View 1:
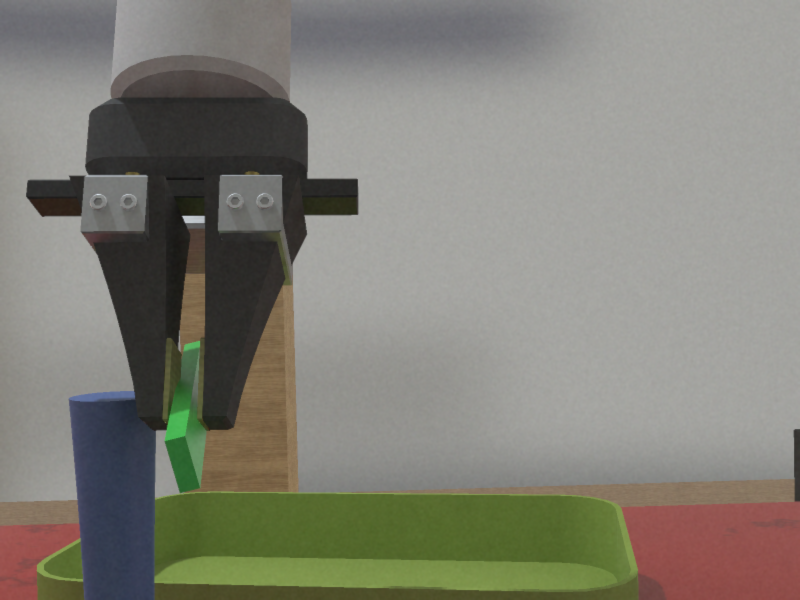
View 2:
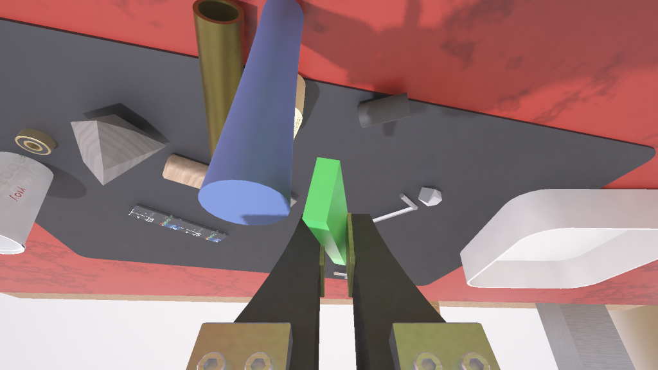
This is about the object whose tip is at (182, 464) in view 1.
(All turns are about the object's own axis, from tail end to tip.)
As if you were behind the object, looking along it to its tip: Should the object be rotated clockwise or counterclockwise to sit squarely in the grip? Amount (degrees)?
counterclockwise, 12 deg
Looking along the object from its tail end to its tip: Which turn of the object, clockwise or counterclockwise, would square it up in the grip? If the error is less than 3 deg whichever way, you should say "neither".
counterclockwise
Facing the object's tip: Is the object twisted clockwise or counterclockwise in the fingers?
counterclockwise
